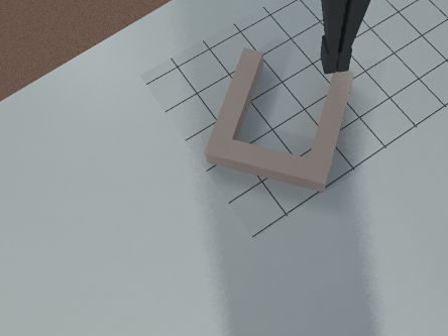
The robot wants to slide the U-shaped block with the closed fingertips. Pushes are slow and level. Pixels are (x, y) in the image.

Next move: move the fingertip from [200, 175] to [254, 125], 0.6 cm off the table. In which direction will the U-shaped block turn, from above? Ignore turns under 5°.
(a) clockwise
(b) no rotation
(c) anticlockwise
a
